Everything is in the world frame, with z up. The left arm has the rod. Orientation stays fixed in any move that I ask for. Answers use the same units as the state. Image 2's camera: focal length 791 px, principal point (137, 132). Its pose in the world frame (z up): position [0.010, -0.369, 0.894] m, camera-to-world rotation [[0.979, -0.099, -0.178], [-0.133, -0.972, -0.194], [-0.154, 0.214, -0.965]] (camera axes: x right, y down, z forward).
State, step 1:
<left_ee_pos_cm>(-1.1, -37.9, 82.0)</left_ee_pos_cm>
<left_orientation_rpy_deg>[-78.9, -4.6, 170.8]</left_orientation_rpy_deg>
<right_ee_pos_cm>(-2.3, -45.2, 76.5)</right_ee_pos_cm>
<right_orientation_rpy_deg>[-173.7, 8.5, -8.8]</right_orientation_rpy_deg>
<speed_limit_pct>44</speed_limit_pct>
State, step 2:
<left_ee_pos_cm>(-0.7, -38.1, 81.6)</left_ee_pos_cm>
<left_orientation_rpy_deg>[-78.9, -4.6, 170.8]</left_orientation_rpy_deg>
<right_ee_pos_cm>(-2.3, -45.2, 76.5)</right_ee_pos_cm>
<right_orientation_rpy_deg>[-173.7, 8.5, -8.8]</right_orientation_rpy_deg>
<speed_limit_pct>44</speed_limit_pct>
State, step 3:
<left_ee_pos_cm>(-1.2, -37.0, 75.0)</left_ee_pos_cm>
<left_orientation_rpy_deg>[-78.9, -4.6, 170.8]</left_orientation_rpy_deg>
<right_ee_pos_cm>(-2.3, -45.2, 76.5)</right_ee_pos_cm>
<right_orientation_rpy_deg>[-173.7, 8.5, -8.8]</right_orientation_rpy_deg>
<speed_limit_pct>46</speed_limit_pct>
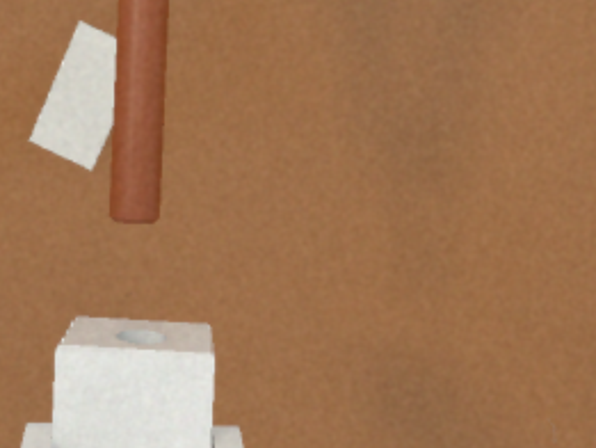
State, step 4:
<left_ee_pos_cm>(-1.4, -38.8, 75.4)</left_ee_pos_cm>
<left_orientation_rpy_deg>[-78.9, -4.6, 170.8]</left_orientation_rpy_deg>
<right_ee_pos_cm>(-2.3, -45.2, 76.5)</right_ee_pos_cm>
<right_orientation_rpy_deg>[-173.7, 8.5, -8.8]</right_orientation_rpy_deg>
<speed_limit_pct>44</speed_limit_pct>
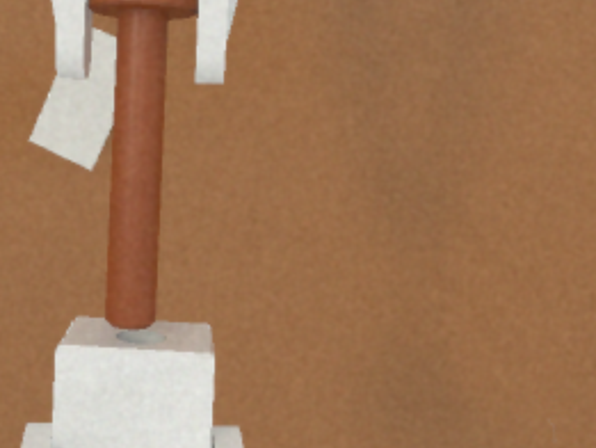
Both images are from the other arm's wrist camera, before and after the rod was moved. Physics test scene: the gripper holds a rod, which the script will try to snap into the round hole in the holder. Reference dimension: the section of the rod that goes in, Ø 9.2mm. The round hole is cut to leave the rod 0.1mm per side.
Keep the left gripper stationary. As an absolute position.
(-1.4, -38.8, 75.4)
